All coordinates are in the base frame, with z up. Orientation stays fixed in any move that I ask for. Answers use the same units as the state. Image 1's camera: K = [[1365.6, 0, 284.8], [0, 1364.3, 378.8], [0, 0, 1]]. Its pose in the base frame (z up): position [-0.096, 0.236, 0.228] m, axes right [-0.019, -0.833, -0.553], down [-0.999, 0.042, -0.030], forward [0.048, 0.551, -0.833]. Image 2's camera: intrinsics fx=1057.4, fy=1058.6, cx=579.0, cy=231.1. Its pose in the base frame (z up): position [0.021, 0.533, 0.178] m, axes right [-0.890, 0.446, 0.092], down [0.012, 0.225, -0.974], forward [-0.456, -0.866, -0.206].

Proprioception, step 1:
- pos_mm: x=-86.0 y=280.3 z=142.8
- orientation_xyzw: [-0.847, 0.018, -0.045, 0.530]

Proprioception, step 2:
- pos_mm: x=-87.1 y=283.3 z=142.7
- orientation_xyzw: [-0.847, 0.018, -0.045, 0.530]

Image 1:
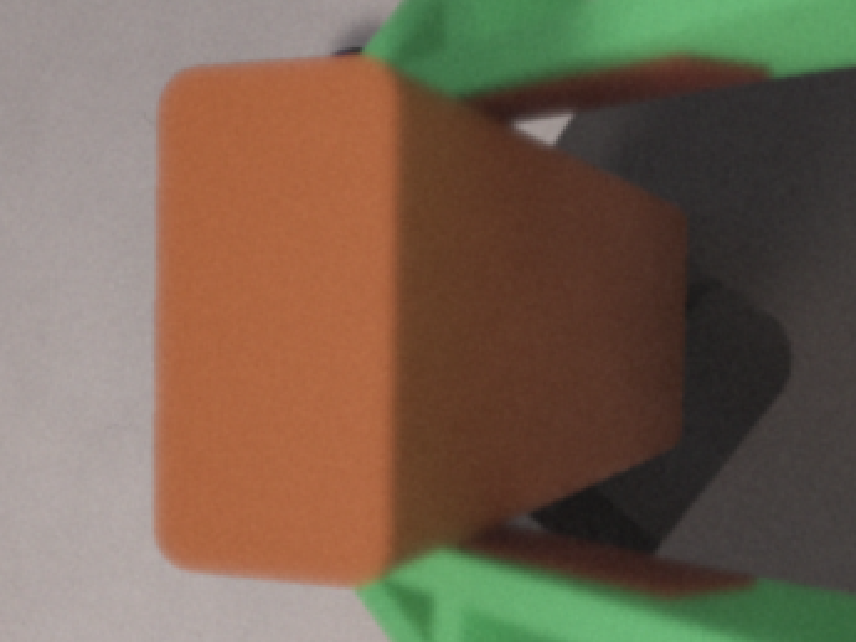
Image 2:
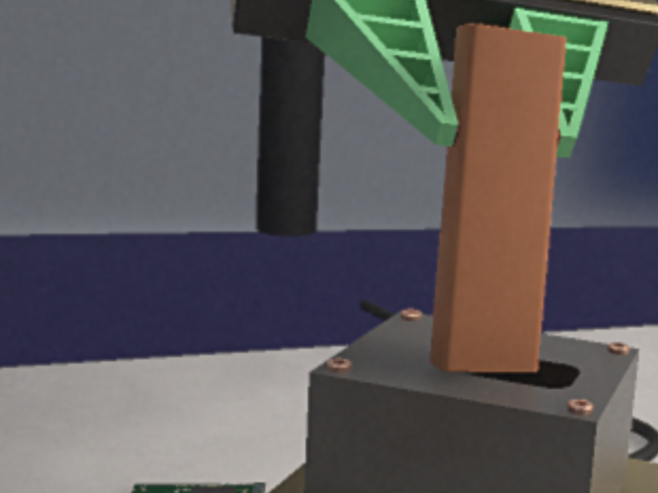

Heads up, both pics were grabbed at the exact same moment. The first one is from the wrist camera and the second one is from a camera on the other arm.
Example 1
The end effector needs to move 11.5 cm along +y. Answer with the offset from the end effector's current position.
x=0.0 y=115.0 z=0.0
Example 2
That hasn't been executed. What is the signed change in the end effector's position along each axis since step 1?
x=-1.1 y=3.0 z=-0.1
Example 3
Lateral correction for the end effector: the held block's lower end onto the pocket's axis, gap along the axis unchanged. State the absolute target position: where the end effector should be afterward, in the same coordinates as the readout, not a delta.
x=-96.9 y=282.1 z=142.7
